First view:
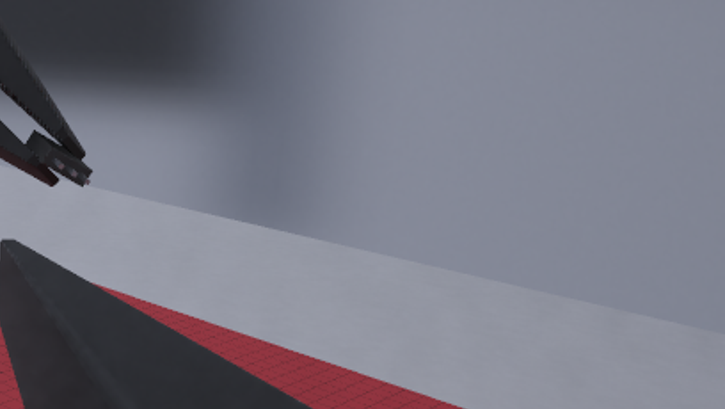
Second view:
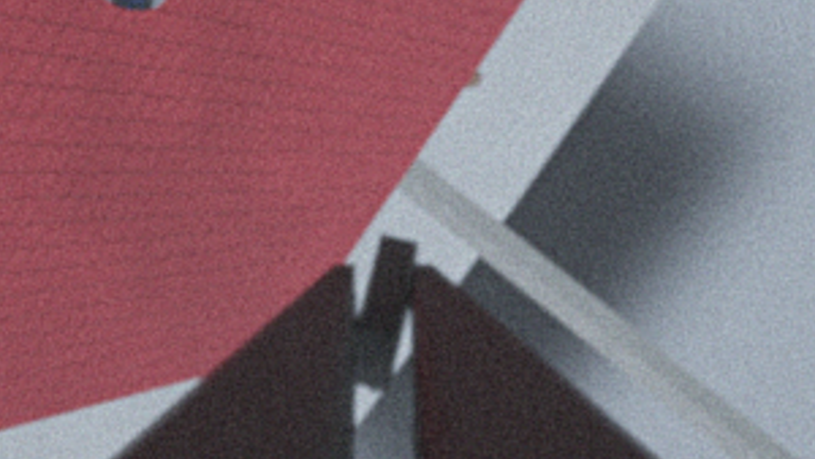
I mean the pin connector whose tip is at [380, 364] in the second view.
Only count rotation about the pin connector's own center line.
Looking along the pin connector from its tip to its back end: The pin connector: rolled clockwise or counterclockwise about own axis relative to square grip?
counterclockwise
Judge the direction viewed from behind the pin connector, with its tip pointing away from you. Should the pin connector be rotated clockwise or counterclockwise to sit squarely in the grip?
counterclockwise
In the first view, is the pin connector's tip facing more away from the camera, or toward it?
toward
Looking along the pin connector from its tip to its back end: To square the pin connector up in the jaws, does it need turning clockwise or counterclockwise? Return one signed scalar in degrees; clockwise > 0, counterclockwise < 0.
14
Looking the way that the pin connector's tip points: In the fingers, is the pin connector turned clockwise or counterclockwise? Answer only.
clockwise
